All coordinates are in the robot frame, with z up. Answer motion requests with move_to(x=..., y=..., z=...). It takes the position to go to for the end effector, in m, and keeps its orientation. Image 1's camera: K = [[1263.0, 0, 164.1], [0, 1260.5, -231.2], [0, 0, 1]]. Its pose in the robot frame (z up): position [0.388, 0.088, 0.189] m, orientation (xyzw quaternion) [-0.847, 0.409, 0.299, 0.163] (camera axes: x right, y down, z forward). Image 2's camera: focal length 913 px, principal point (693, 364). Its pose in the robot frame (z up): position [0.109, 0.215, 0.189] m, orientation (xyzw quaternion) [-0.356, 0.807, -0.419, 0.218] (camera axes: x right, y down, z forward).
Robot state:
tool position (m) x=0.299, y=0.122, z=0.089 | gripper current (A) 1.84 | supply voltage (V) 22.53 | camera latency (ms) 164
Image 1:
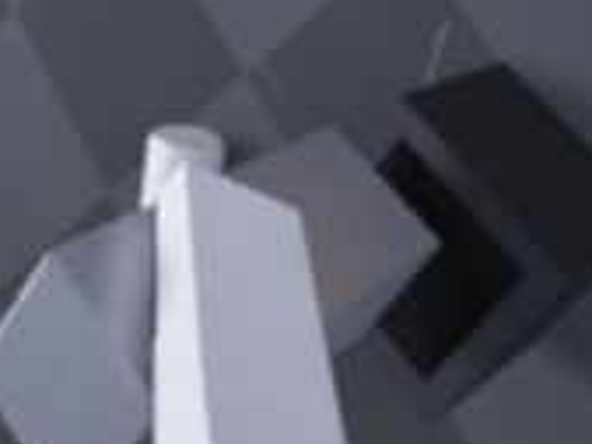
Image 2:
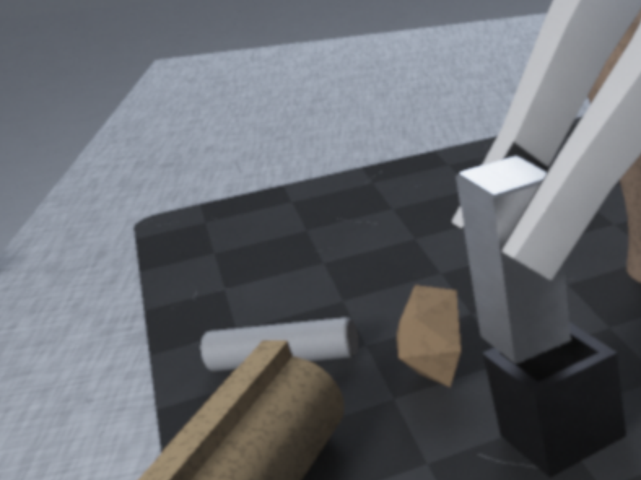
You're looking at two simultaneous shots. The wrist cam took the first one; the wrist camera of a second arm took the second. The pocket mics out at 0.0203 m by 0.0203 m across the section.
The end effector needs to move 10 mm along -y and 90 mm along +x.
move_to(x=0.389, y=0.112, z=0.089)
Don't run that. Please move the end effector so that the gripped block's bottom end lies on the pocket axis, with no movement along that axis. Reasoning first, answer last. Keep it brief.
Now at x=0.299, y=0.122, z=0.089
Move by x=0.000, y=-0.006, z=0.000
x: 0.299 + 0.000 = 0.299
y: 0.122 - 0.006 = 0.116
z: 0.089 + 0.000 = 0.089
=> move_to(x=0.299, y=0.116, z=0.089)
